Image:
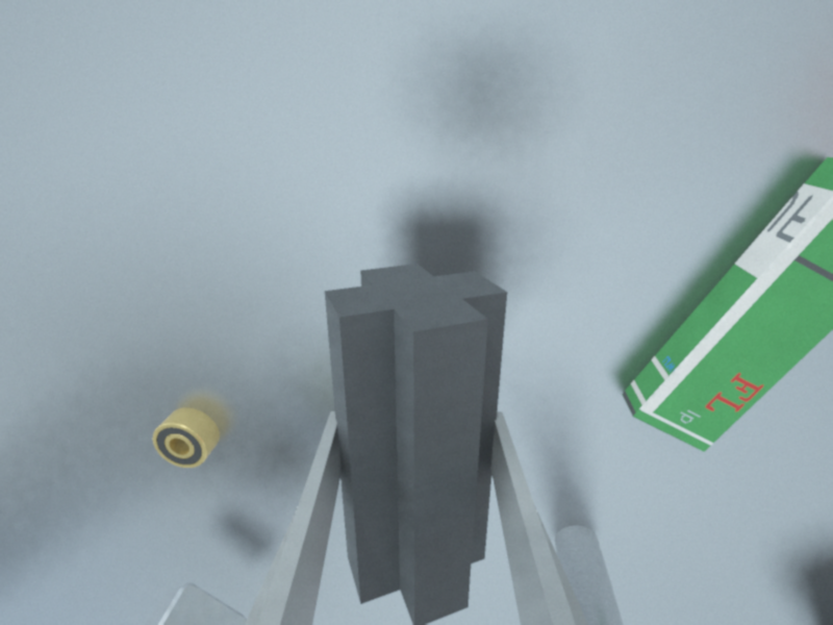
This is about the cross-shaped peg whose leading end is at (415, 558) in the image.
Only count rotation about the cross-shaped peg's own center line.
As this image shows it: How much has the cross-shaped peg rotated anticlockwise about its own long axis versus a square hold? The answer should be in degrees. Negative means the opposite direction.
+21.1

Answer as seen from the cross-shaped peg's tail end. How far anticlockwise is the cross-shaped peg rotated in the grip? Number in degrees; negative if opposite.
+21.1

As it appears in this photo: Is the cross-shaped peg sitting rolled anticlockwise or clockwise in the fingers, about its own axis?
Anticlockwise

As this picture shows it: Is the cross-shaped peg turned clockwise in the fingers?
No
